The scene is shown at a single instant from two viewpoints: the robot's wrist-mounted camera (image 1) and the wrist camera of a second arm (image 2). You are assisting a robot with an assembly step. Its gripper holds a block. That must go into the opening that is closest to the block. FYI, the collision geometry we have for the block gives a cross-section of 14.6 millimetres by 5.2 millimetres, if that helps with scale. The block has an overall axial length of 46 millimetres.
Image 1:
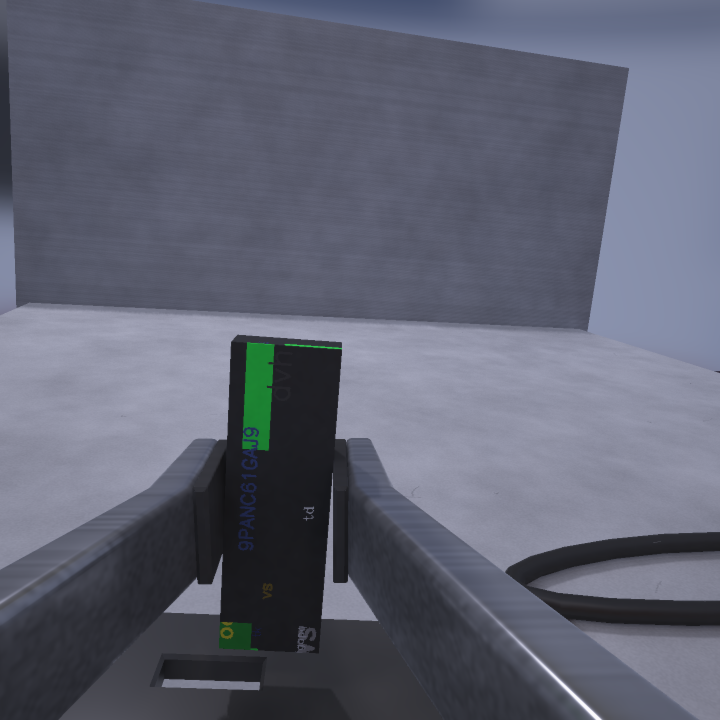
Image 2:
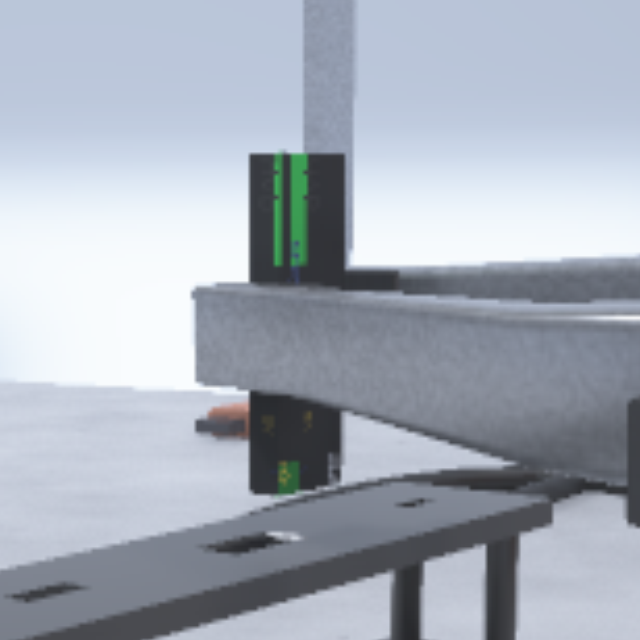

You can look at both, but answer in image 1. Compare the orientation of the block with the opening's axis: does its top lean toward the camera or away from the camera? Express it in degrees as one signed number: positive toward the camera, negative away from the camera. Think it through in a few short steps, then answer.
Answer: Bottom at (270, 639)
30 mm back along its center line: (281, 451)
If it were straight, that would be at (281, 451)
The difference has a component of 0.0 px away from the camera
At about 2.63 px/mm, that's 0.0 / 2.63 = 0.0 mm
Its top leans asin(0.0 / 30) = 0° that way
=> 0

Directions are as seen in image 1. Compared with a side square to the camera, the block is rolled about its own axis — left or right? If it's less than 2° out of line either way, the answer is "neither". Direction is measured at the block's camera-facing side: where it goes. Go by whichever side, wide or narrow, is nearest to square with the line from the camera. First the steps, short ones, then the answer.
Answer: Across its bottom, its midline runs from (222, 637) to (319, 641)
Square to the camera, that would run from (221, 639) to (319, 639)
So it's rolled about 4° left
=> left

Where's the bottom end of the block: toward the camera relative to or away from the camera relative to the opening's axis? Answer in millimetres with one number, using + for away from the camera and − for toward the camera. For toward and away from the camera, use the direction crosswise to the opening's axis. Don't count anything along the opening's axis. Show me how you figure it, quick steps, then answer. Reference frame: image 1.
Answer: Image 1: bottom at (270, 639), opening at (210, 671)
Image 2: bottom at (295, 488), opening at (253, 542)
Let g be the gap along the axis, d the offset away from image 1's camera, and s the offset to the right in image 1
s ≈ 8.8 mm
In image 1 it looks 3.7 mm out along the axis: 0.77 g + 0.63 d - 0.03 s = 3.7
In image 2 it looks 5.9 mm across the axis (right is positive): -0.86 d + 0.52 s = 5.9
Solving: g = 6.4 mm, d = -1.5 mm
=> -1.5

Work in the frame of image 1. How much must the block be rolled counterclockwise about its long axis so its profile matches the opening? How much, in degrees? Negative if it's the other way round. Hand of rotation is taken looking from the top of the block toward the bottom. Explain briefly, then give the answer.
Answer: Across its bottom, its midline runs from (222, 637) to (319, 641)
Matched to the opening, that would run from (221, 637) to (319, 641)
So it's rolled about 1° clockwise
=> 1
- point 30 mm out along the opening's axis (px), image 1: (217, 488)
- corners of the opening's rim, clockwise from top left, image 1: (164, 655), (263, 659), (259, 687), (154, 683)
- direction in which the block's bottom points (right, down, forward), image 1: [-0.08, 0.98, 0.20]
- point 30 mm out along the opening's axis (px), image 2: (253, 322)
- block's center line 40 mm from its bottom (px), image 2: (298, 197)
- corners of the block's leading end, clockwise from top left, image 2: (248, 493), (311, 480), (341, 483), (278, 496)
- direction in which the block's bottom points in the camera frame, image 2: [0.01, 0.99, 0.17]
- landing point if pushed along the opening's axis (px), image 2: (295, 533)
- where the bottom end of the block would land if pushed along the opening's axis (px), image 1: (268, 676)

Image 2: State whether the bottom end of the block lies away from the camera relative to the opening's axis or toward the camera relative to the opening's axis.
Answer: away

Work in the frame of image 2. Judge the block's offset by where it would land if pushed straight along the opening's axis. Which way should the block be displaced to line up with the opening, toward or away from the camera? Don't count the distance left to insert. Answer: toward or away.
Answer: toward
